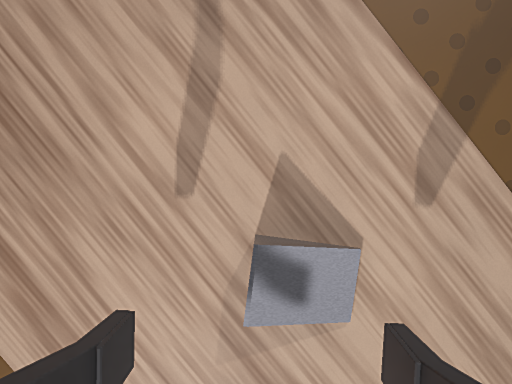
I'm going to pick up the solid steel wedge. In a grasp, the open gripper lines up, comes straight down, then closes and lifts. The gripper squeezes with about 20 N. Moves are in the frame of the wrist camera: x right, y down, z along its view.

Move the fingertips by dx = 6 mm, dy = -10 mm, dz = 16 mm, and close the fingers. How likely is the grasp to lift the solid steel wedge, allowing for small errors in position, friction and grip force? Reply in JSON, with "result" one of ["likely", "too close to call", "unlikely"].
{"result": "unlikely"}

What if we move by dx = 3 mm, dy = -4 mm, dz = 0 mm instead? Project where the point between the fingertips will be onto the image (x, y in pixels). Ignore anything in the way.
(265, 334)
